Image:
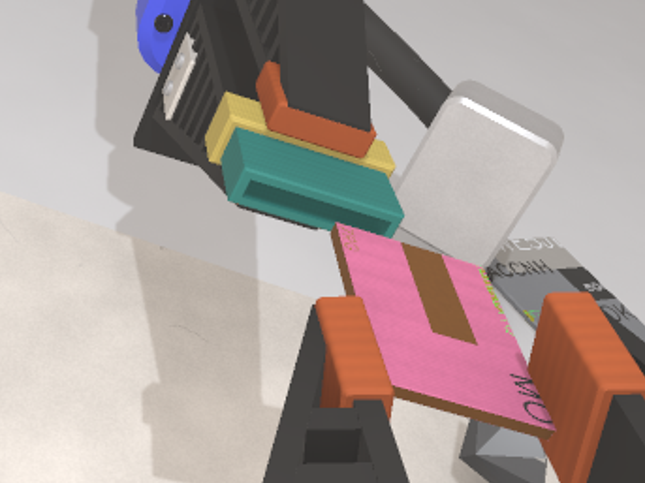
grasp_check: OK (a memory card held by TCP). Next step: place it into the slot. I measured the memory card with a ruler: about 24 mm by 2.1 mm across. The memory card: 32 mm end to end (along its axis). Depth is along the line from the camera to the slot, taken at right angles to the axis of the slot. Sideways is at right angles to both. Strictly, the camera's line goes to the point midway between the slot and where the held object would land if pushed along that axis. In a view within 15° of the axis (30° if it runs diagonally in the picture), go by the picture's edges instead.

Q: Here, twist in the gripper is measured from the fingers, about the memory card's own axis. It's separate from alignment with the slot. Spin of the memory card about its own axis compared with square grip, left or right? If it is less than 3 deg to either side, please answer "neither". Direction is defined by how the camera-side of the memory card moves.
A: right
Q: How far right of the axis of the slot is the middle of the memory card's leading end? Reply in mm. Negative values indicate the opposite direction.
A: 10.7
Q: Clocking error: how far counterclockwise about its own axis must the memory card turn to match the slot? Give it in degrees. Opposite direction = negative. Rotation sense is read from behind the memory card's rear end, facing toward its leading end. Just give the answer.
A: 0
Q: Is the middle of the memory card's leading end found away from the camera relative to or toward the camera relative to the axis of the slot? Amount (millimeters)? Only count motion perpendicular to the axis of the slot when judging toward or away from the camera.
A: toward, 0.4 mm
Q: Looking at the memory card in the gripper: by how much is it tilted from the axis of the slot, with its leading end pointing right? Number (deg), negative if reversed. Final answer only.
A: 2
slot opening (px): [317, 209]
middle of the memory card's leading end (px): [406, 249]
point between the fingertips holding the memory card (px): [442, 349]
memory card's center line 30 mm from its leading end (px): [460, 399]
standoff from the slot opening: 17.3 mm
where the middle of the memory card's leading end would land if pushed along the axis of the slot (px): [379, 186]
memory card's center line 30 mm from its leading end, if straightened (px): [470, 395]
